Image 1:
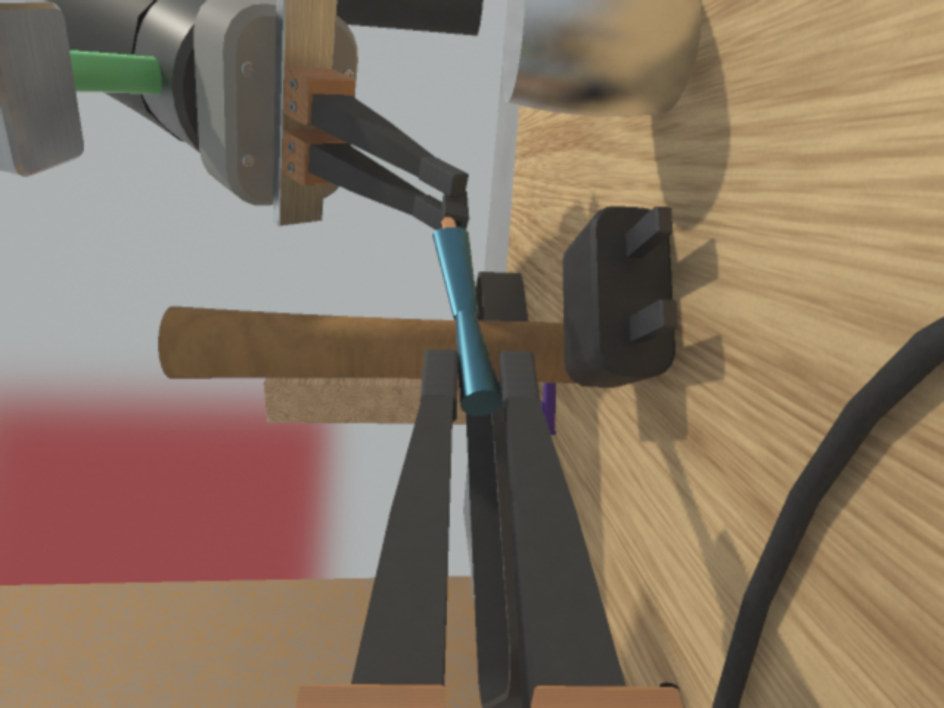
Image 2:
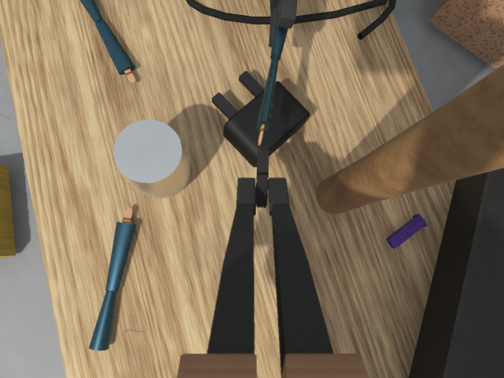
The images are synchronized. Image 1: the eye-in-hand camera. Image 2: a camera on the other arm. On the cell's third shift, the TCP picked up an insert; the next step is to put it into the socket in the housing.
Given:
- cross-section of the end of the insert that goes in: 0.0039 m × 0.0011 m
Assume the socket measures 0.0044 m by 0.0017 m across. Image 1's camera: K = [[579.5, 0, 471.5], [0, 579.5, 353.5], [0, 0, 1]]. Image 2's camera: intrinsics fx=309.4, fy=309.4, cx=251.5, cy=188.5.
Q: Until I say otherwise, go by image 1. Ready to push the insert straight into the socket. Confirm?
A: No. Tilt the insert's back end 5.5° left and 9.0° towards the camera, pivoting on its tip. Twist it 12.7° clockwise, as seen from its back end. Shift the insert 2.4 mm right and 2.5 mm away from the camera. Then push it straight in.
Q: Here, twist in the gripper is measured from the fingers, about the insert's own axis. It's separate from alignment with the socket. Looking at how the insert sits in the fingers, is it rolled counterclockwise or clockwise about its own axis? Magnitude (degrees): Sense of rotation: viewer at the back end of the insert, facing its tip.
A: Can't tell exactly from this view: somewhere between 7.0° clockwise and 21.0° counterclockwise. I'd look again from closer, or from another side.
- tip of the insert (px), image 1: (447, 218)
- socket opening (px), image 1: (455, 223)
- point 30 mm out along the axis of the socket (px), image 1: (457, 269)
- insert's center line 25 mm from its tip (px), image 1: (457, 268)
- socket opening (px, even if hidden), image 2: (263, 152)
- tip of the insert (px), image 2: (259, 144)
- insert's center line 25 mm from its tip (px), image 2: (268, 94)
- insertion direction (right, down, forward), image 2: [-0.04, 0.99, -0.15]
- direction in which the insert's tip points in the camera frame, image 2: [-0.18, 0.95, -0.27]
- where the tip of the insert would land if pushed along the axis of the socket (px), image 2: (259, 150)
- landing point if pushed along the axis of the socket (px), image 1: (447, 215)
